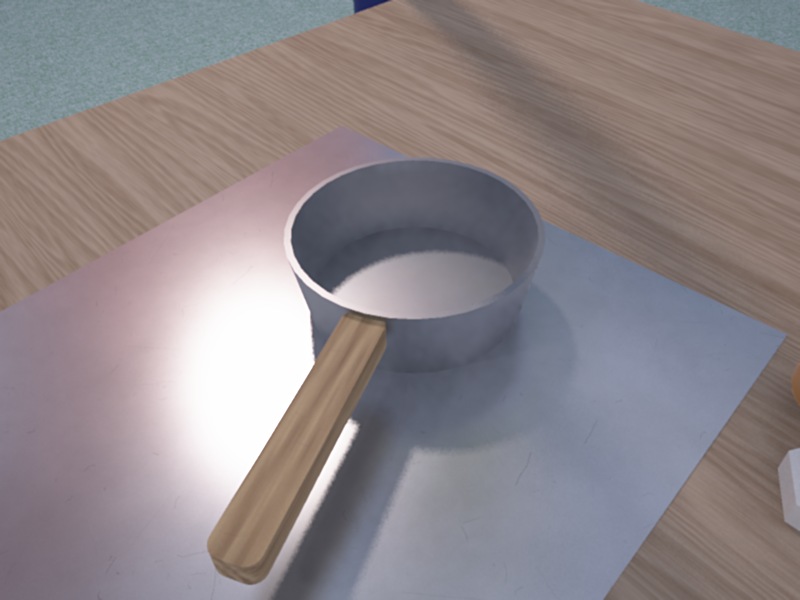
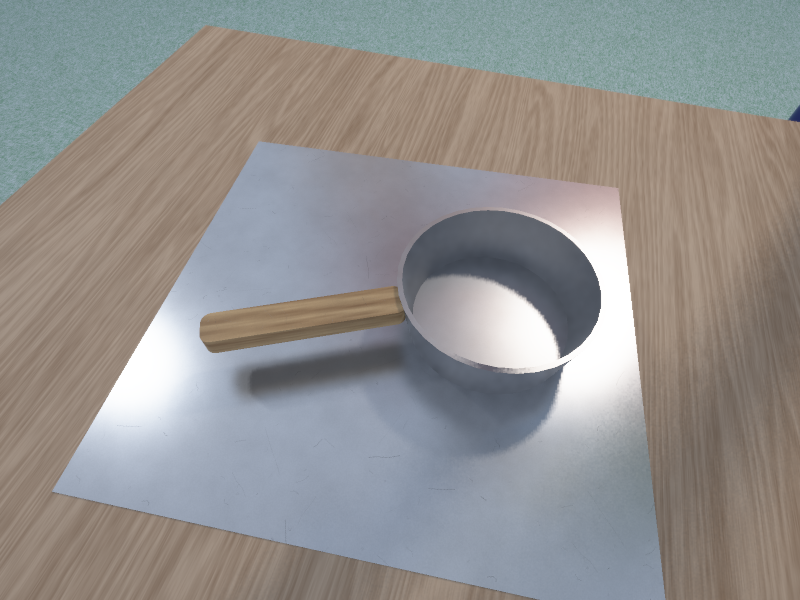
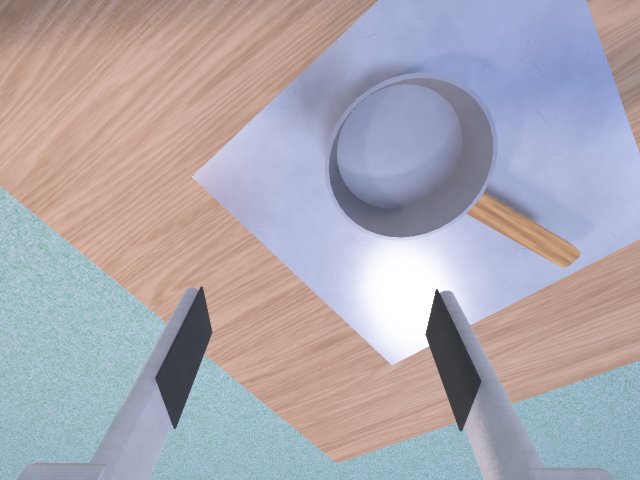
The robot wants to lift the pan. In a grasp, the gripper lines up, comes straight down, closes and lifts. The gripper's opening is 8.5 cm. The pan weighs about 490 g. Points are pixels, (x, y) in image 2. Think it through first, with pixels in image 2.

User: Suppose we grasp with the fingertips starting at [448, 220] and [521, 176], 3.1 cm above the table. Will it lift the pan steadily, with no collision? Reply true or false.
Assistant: Way in: a finger hits the pan at [460, 213].
Answer: false
